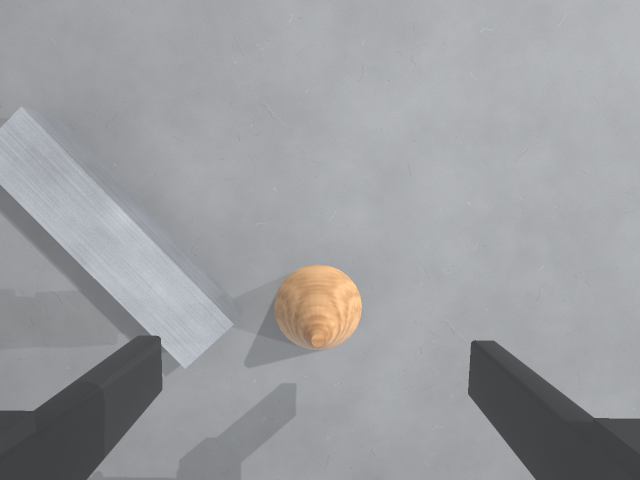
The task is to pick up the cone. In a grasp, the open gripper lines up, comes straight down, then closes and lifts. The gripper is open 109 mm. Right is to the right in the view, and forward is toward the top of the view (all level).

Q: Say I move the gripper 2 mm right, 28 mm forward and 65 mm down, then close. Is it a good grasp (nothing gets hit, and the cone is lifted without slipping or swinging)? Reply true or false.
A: false

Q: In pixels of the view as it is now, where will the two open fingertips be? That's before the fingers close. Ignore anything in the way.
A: (218, 257) and (422, 260)

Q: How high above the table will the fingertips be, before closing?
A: 32 mm
